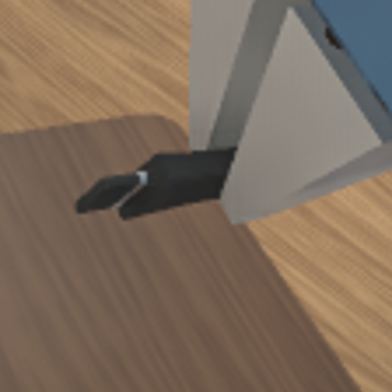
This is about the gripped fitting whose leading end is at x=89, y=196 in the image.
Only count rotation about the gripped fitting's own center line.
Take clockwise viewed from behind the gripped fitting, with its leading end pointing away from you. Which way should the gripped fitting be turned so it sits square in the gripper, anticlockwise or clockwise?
clockwise

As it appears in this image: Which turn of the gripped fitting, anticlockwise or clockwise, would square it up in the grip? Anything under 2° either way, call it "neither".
anticlockwise
